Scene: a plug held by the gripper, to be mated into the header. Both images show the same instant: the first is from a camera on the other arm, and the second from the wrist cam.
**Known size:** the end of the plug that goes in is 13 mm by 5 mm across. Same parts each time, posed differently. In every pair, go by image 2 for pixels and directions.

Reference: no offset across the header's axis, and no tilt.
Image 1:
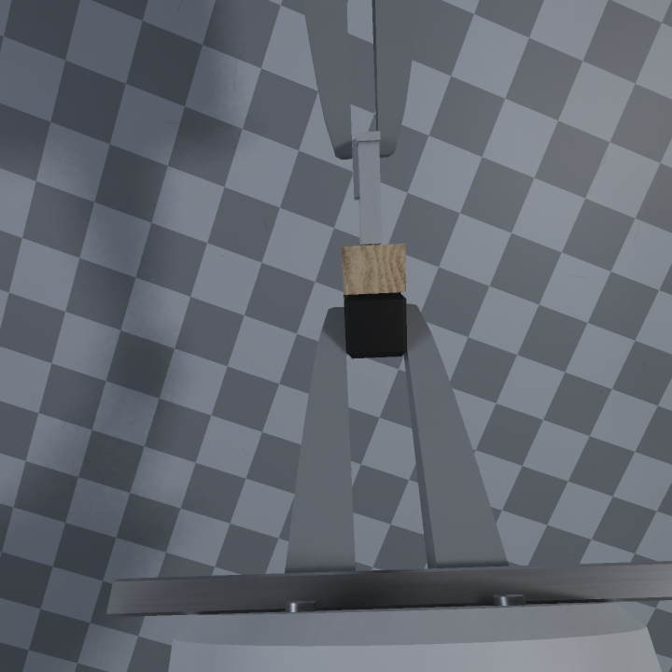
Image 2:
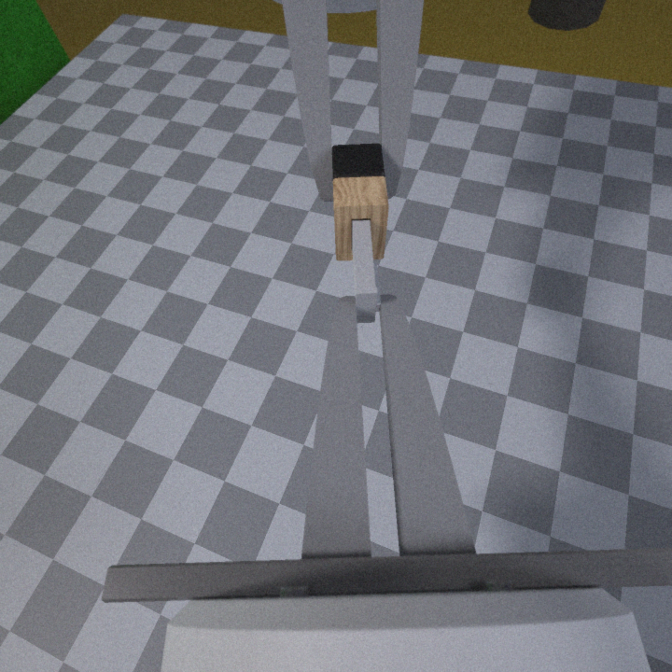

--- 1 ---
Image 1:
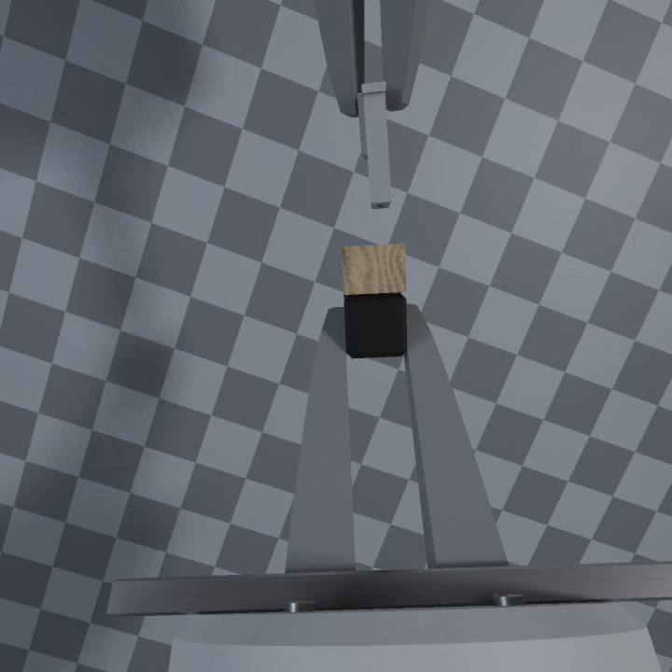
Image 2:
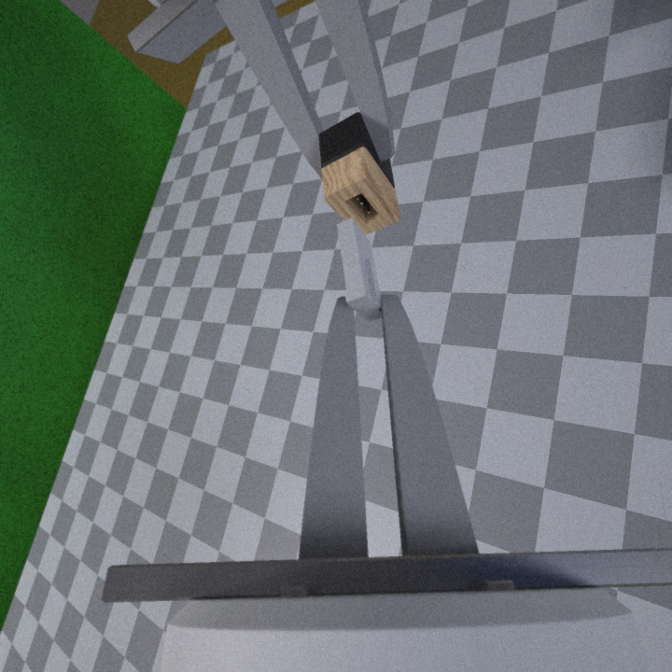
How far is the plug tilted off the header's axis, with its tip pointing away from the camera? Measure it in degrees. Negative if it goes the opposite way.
0
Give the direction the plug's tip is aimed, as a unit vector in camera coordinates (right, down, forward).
[-0.12, -0.90, 0.43]

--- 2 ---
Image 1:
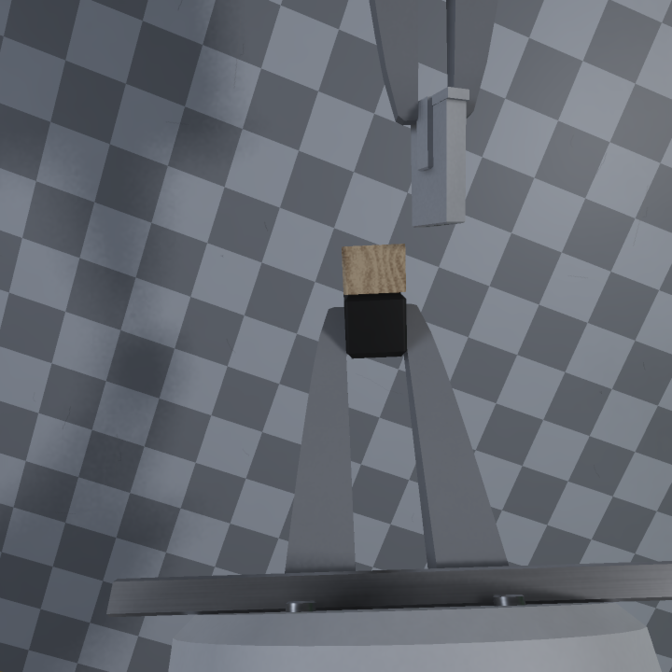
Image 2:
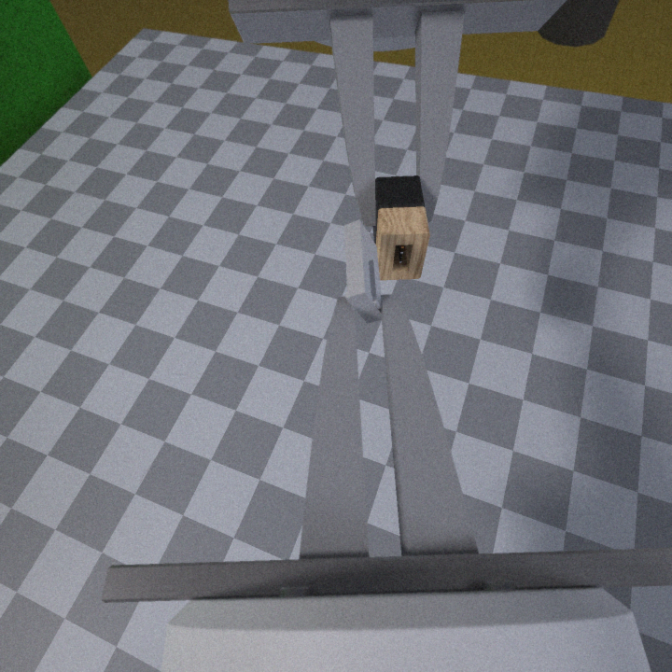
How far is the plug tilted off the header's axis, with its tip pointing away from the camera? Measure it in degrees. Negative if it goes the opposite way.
0
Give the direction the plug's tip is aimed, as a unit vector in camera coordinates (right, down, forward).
[-0.03, -0.87, 0.50]

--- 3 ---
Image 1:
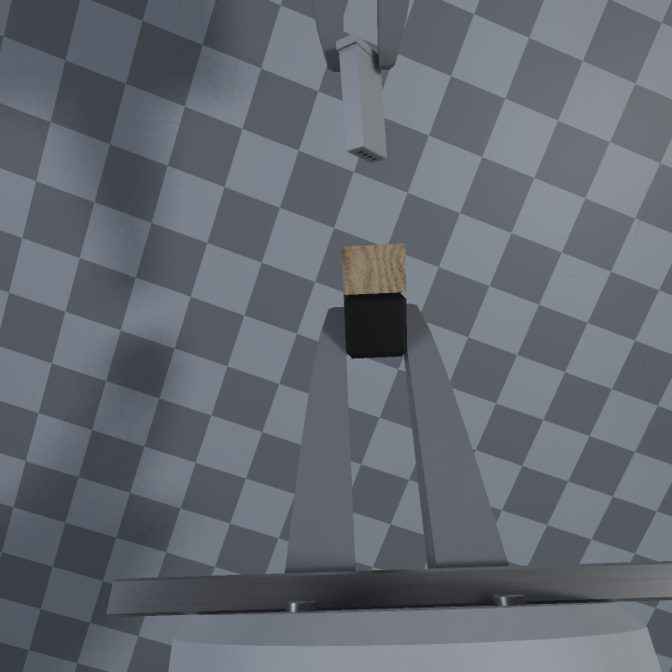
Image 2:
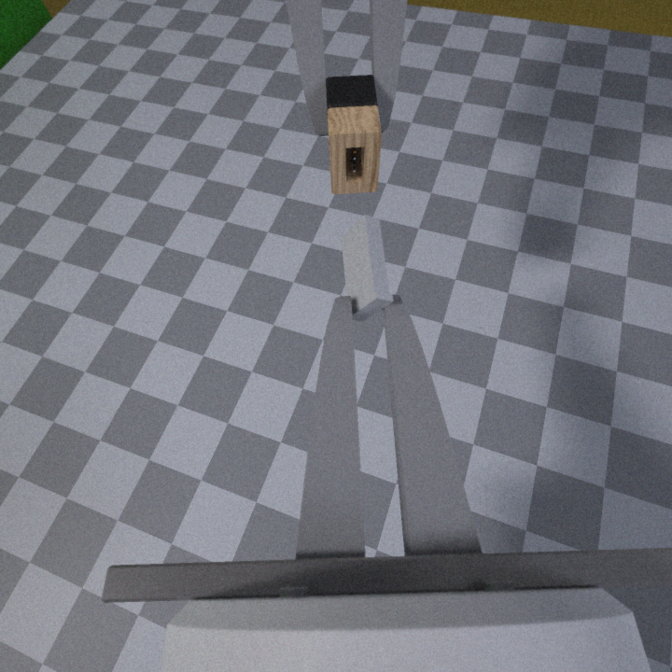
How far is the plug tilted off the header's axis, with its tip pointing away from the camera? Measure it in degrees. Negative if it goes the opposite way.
-6
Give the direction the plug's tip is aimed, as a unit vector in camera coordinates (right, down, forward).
[-0.08, -0.93, 0.35]

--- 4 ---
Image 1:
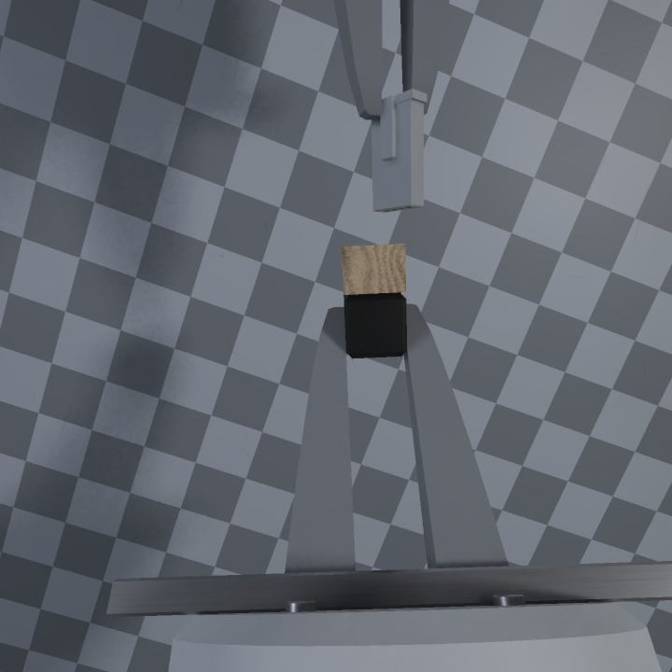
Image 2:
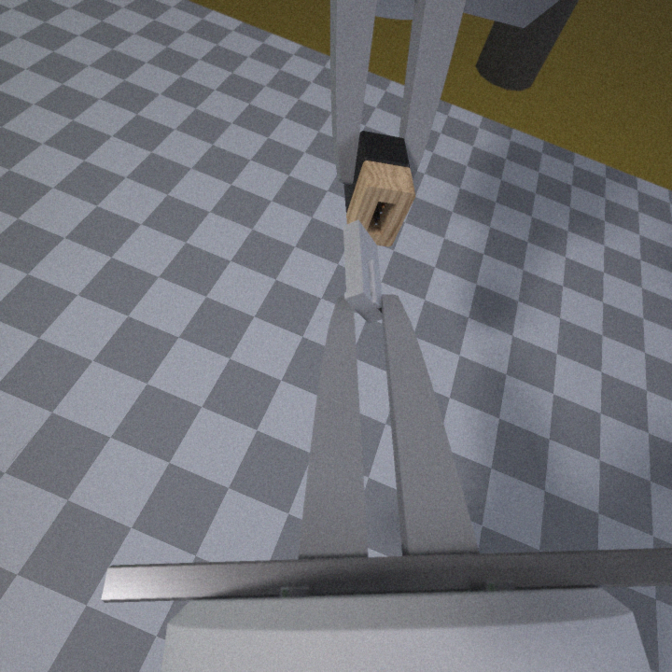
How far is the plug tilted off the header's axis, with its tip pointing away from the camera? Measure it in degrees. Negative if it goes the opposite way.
-1
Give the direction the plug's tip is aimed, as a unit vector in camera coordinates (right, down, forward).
[-0.03, -0.87, 0.50]

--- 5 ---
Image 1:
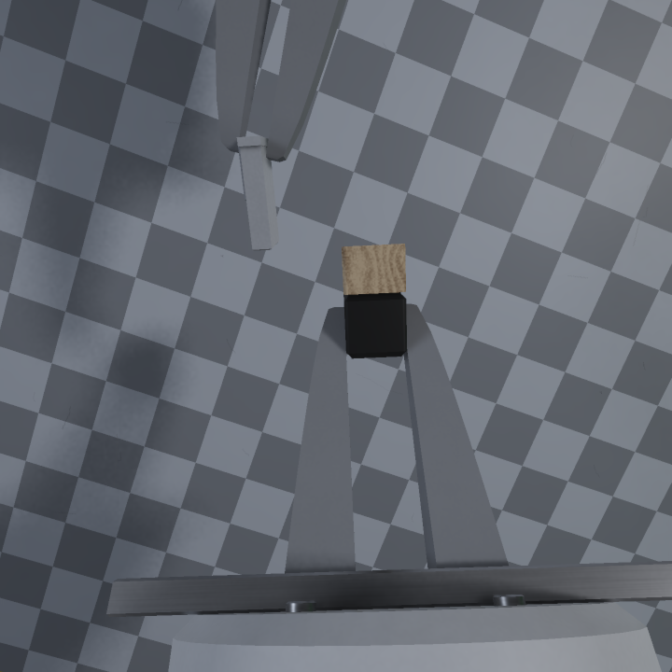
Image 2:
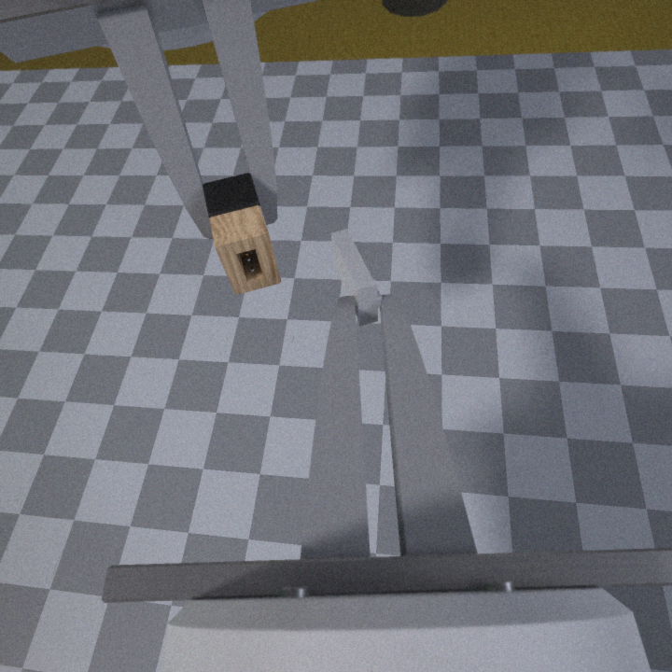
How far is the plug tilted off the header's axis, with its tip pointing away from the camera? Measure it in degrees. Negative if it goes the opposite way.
10
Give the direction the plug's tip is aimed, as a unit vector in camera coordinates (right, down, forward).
[-0.28, -0.72, 0.63]
